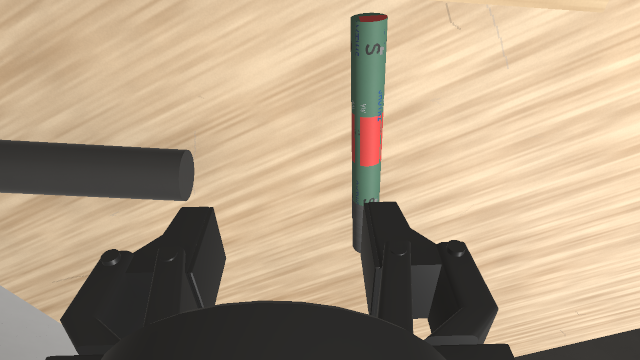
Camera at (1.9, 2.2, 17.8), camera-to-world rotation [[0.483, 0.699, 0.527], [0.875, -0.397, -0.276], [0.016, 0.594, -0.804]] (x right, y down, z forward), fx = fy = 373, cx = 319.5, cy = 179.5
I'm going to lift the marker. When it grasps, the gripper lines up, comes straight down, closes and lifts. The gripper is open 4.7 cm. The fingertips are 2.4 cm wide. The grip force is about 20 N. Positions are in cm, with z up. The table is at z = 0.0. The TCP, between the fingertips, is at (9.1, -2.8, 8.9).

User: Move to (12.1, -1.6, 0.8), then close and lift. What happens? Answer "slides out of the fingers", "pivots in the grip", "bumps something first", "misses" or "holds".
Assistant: holds
